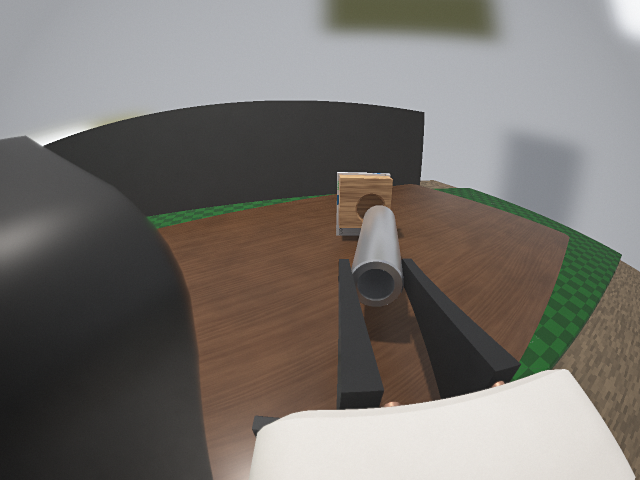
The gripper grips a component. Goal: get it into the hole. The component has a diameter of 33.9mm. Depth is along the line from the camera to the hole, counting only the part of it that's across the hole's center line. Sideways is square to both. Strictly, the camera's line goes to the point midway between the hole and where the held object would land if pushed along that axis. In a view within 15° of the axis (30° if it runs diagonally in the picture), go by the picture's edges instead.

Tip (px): (379, 220)
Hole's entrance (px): (371, 208)
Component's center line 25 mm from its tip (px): (379, 228)
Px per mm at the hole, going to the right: 0.8
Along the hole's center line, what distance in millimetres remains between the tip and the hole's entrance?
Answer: Unclear from this far: about 27 to 59 mm. A closer look would settle it.
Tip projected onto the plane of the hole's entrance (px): (372, 208)
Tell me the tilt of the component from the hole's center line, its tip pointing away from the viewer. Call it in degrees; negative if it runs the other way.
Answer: 8.1
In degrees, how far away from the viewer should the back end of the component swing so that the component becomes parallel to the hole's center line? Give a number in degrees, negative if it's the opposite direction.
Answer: 8.1
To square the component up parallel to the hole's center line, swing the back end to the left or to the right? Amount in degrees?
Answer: Right, 9.3 degrees
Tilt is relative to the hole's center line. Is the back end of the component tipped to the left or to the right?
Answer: left
